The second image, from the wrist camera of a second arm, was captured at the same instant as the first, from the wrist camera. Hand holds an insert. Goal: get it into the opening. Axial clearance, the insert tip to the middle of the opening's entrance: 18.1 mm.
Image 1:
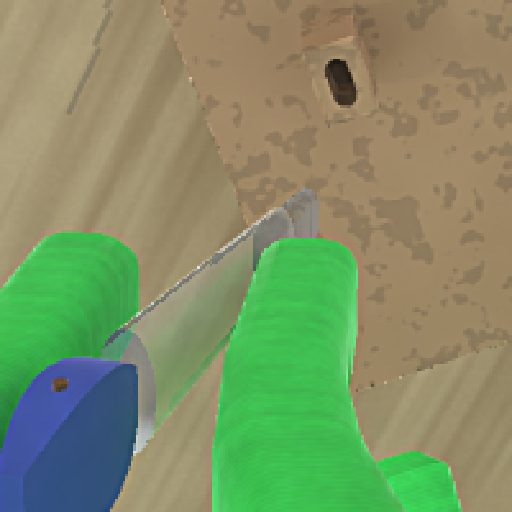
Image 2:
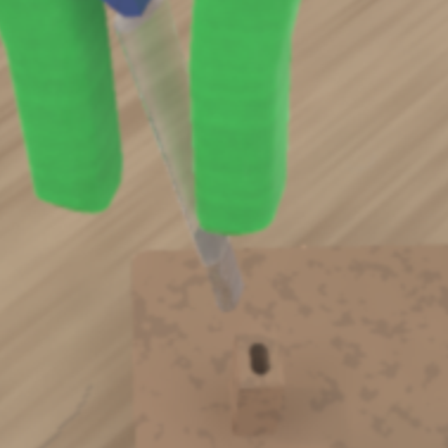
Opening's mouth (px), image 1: (341, 82)
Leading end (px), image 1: (307, 213)
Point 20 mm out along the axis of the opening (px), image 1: (346, 154)
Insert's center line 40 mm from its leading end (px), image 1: (80, 437)
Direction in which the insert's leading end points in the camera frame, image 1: [0.23, -0.20, 0.95]
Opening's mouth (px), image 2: (259, 358)
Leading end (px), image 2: (231, 297)
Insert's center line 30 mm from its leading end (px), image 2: (154, 51)
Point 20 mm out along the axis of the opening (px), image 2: (275, 251)
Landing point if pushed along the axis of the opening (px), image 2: (221, 391)
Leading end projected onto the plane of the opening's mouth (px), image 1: (307, 142)
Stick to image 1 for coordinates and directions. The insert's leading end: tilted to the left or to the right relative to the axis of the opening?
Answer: Right
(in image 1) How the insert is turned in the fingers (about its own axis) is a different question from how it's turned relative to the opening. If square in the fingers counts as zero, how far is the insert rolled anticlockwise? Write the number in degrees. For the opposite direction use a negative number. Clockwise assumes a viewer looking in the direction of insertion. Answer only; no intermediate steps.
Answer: 0
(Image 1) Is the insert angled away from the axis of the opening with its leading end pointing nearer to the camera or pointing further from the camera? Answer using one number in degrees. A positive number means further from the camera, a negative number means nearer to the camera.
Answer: 5
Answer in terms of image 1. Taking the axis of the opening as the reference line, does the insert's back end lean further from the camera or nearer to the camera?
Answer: Nearer
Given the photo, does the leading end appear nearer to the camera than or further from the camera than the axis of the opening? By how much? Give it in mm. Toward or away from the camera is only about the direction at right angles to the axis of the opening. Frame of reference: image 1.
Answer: Further, 6.1 mm
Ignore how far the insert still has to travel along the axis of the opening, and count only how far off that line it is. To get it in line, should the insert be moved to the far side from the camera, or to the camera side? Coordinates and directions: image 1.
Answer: To the camera side, 6.1 mm.
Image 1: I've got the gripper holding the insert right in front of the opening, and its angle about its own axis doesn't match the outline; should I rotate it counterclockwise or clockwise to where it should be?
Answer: Rotate it 19° counterclockwise.
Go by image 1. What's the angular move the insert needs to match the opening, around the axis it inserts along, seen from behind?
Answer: 19 degrees counterclockwise
